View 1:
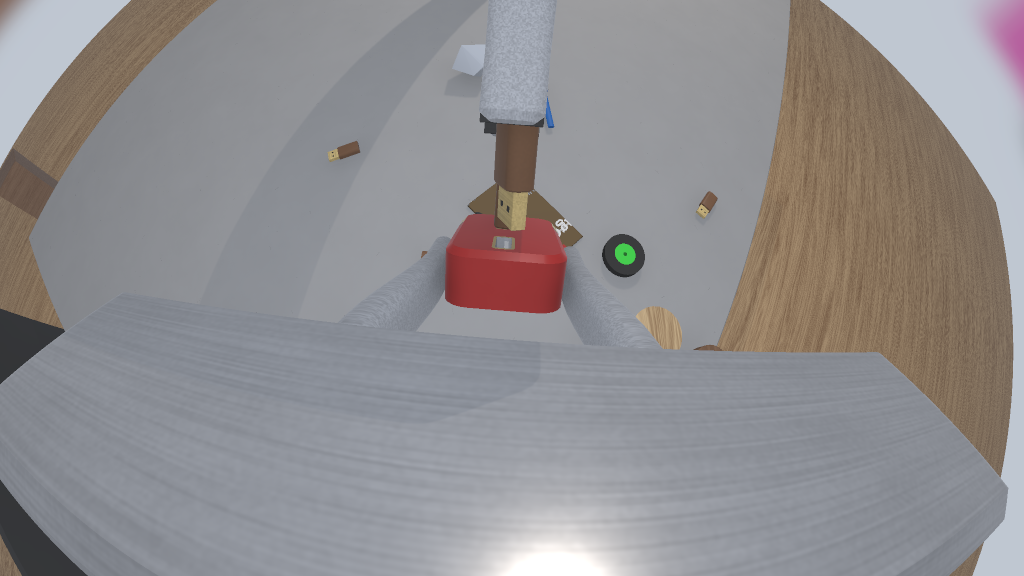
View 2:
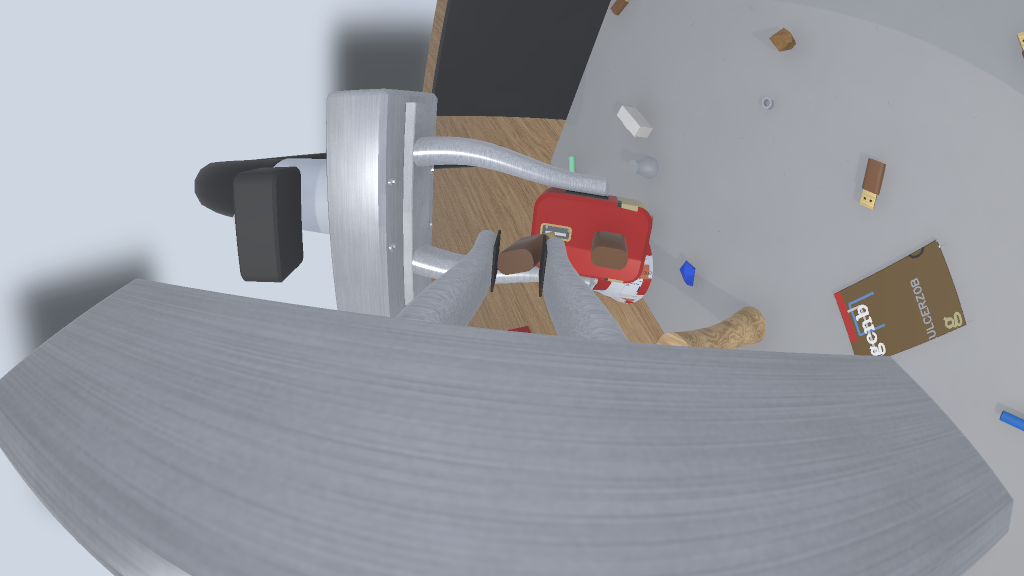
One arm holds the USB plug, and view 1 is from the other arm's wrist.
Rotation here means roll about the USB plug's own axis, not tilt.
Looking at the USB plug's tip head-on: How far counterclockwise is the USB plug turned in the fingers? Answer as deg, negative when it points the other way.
-23
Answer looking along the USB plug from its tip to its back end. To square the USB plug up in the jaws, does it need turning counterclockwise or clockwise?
counterclockwise
